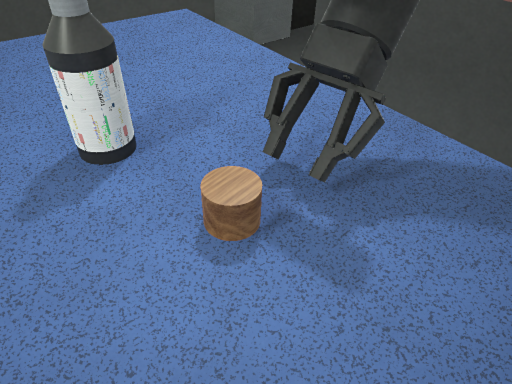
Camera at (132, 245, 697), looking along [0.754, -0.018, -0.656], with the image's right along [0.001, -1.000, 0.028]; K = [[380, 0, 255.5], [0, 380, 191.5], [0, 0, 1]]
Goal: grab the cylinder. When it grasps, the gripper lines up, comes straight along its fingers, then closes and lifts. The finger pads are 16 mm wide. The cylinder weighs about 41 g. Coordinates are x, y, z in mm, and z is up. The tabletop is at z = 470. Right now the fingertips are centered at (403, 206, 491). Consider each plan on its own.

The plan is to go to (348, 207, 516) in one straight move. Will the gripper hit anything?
No.

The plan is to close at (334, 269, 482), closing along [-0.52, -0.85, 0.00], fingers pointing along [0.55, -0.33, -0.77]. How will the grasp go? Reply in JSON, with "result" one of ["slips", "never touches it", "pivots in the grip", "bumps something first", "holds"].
{"result": "slips"}
